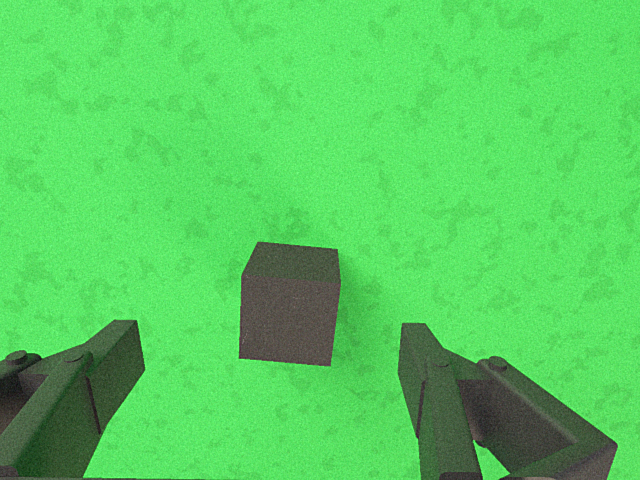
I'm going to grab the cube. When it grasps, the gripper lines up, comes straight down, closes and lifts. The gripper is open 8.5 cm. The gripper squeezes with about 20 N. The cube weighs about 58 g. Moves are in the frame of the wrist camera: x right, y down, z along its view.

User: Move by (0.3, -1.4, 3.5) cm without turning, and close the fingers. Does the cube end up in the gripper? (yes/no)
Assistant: yes
